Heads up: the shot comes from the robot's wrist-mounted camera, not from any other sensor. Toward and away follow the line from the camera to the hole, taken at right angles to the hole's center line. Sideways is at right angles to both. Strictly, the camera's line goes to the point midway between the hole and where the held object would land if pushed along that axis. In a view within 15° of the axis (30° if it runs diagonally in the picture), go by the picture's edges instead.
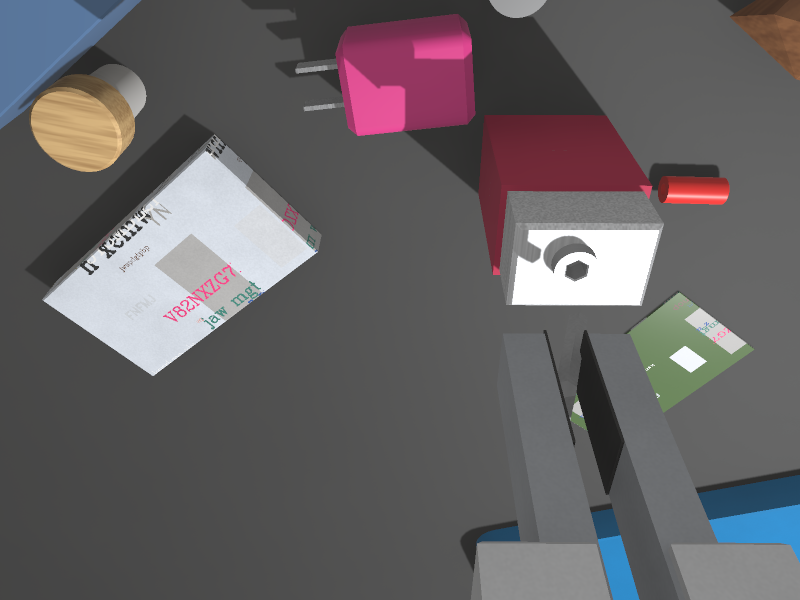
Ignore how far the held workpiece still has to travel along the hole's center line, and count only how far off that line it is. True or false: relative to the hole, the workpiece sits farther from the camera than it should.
True

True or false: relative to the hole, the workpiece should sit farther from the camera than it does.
False

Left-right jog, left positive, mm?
-3.9 mm

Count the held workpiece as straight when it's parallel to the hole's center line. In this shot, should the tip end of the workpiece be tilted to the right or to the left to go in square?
It should be tilted to the left.

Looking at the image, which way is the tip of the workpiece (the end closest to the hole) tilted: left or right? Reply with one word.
right

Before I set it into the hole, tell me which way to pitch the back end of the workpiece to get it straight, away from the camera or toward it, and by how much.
Away from the camera by 7.3°

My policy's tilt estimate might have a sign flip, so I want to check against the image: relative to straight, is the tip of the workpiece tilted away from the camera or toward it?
The tip is tilted away from the camera.
